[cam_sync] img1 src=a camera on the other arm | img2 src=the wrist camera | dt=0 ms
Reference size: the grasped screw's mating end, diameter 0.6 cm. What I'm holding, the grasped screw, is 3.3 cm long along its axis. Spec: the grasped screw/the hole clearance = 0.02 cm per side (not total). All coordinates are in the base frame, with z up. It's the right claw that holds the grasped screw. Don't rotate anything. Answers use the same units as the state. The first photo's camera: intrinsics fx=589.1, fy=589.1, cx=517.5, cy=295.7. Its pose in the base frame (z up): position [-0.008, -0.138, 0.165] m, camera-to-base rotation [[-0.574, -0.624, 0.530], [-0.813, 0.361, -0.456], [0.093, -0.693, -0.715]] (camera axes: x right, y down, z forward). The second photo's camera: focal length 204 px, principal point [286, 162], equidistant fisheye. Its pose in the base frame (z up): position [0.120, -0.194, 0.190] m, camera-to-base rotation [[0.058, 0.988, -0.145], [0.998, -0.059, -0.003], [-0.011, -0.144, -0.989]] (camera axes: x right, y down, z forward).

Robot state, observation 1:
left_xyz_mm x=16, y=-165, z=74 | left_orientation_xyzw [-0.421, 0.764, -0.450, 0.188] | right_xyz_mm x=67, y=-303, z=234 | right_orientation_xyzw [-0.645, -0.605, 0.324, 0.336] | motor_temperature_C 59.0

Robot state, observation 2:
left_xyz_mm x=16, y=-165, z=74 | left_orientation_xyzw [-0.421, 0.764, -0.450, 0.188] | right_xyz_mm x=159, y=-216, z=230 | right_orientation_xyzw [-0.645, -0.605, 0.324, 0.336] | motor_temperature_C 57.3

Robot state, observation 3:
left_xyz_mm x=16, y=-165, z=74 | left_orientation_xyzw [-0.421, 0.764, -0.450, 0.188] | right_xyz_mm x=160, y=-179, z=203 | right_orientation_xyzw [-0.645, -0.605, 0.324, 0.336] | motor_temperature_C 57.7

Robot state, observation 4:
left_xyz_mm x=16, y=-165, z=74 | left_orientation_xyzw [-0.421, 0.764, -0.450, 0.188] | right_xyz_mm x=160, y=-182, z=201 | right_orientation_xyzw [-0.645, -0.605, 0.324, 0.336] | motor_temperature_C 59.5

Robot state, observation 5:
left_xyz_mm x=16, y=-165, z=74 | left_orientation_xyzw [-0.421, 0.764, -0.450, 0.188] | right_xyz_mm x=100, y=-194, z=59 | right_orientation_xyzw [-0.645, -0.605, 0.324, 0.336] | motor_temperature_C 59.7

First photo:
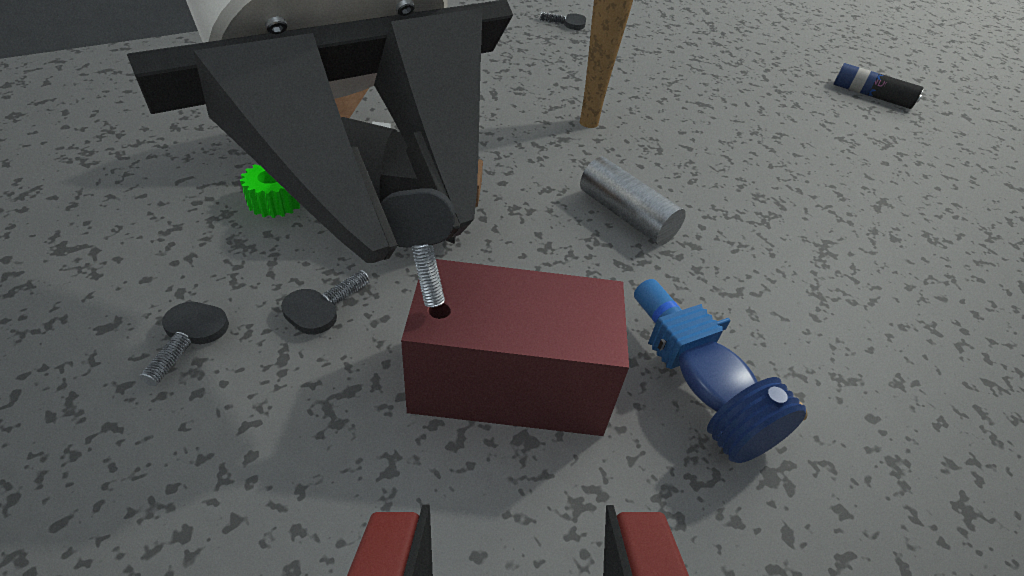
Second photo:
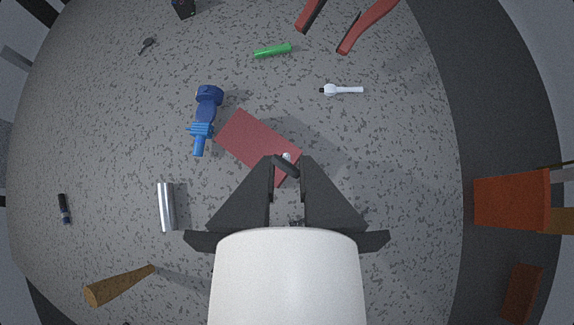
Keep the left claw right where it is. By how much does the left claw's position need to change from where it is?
x=0, y=0, z=0
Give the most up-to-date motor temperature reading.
59.7 C
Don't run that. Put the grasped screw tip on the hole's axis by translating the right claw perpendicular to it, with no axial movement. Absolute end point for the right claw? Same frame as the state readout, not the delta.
x=101, y=-196, z=59
